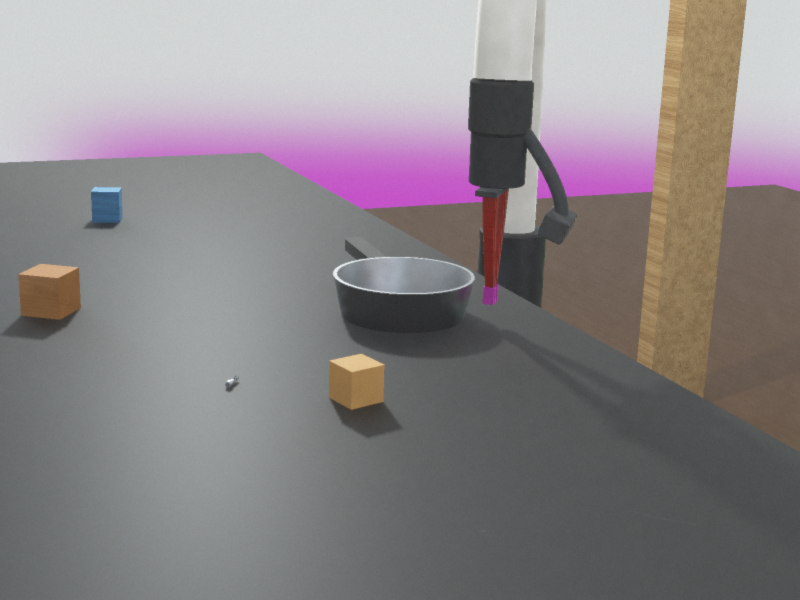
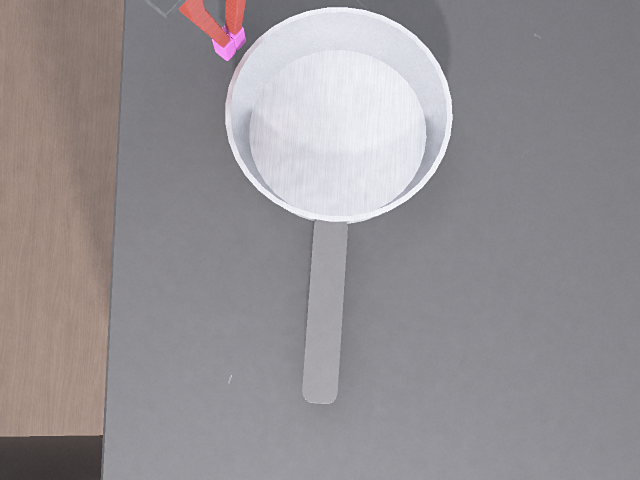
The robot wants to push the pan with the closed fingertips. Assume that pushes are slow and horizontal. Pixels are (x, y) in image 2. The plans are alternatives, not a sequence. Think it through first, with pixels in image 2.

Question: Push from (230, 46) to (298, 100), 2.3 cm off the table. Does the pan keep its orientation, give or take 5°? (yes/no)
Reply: Center of mass: (337, 137)
Looking along the push, its line passes 0.1 cm left of the center of mass.
That leaves almost no lever to turn it.
Answer: yes

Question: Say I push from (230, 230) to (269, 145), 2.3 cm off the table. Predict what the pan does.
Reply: Center of mass: (337, 137)
Looking along the push, its line passes 4.0 cm left of the center of mass.
Pushing on the left turns it clockwise.
Answer: It slides, and turns clockwise by about 15° (seen from above).
